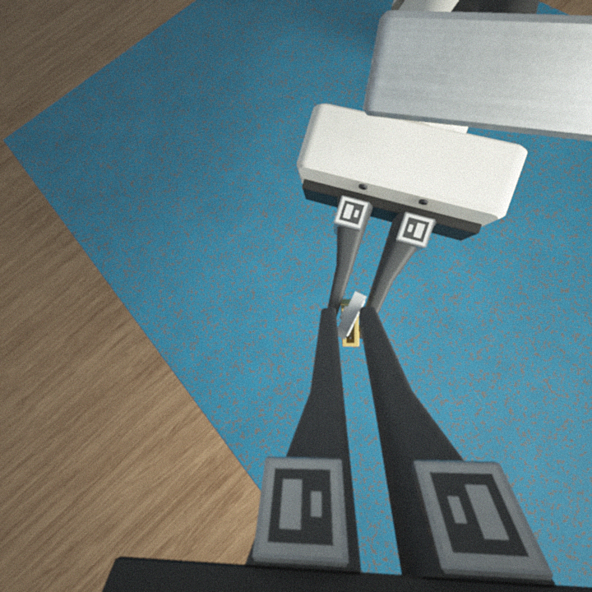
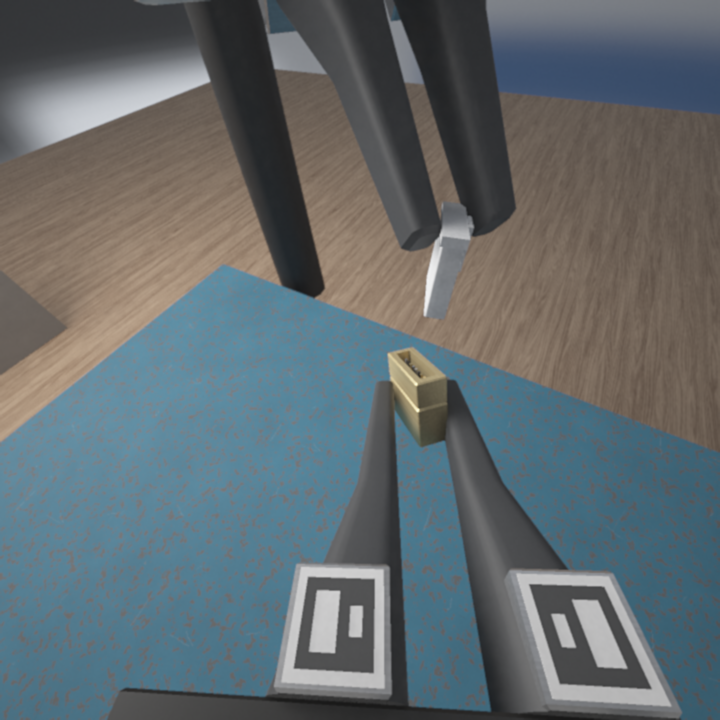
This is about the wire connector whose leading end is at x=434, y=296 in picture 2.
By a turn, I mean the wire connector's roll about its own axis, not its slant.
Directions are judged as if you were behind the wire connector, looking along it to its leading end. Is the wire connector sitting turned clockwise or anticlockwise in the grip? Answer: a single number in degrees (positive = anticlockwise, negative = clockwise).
-29
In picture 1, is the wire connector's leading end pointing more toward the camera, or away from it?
away
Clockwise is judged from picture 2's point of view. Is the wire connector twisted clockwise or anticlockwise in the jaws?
clockwise
